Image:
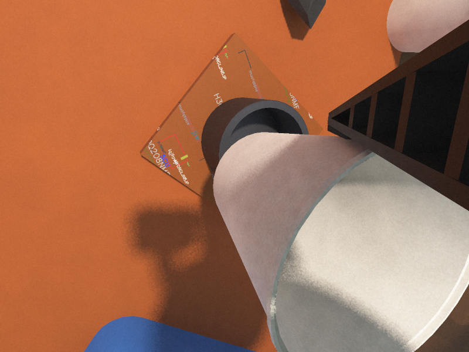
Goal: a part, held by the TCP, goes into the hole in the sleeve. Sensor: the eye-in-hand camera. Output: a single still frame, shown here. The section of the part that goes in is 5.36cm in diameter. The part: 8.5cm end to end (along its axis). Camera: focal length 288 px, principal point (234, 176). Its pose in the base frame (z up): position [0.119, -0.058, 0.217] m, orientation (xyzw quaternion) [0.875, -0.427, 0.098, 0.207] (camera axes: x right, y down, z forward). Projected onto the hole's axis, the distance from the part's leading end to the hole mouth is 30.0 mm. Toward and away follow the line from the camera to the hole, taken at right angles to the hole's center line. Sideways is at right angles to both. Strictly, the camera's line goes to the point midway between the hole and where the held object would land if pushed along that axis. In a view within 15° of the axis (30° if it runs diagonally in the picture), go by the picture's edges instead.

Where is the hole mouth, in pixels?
(267, 151)
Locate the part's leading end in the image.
(260, 181)
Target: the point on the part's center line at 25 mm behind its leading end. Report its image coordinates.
(284, 197)
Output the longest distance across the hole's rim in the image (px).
87
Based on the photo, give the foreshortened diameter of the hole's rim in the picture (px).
75
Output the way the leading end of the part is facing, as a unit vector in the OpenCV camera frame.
[-0.35, -0.28, 0.89]
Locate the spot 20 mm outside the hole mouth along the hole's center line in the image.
(282, 158)
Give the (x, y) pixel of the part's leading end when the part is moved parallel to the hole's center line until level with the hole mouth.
(240, 167)
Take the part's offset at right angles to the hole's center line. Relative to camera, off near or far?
Near
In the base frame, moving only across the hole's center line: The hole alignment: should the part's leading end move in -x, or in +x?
+x
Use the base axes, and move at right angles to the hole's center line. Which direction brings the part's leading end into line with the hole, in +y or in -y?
-y
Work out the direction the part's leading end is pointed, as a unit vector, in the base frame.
[0.00, 0.00, -1.00]
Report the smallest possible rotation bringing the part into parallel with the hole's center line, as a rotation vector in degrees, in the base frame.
[0, 0, 0]
